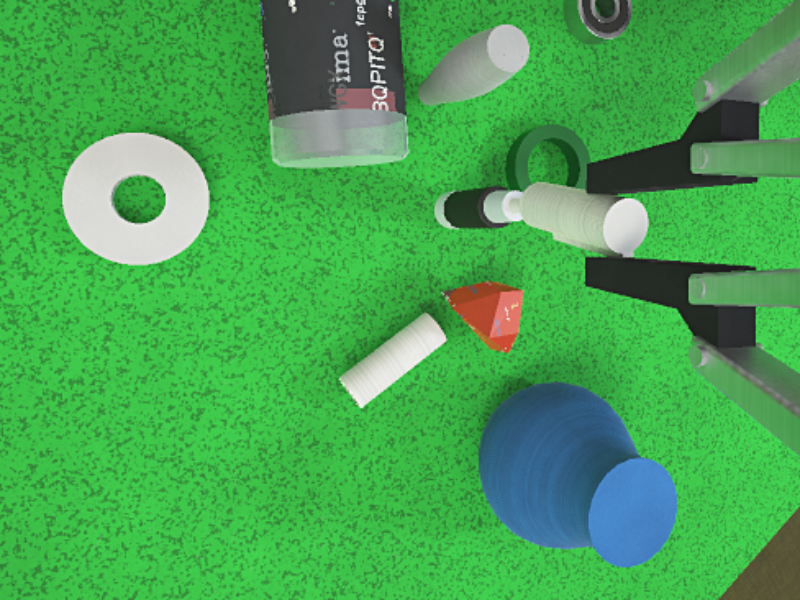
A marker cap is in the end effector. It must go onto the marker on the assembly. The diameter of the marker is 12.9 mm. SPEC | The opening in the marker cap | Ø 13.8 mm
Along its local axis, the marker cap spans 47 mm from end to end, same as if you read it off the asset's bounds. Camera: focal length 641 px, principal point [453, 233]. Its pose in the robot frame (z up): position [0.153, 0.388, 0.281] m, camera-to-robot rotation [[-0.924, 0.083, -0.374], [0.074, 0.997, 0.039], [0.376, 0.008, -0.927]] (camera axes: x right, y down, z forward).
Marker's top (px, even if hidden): [529, 205]
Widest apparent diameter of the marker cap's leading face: 46 px
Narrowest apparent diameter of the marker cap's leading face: 38 px
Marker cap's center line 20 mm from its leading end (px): [571, 212]
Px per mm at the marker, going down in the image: 2.8
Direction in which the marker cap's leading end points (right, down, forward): [-0.41, -0.17, 0.89]
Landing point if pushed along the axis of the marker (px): [529, 205]

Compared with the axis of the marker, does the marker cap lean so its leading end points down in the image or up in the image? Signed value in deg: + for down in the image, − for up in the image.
-10

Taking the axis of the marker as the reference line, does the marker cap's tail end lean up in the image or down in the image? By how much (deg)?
10° down

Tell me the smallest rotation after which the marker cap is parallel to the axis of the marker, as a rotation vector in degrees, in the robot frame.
[10, 2, 0]

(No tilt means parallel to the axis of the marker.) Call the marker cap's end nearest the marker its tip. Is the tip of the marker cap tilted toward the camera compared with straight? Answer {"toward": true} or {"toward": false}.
{"toward": true}

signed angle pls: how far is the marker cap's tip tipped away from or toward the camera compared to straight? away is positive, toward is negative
-2°
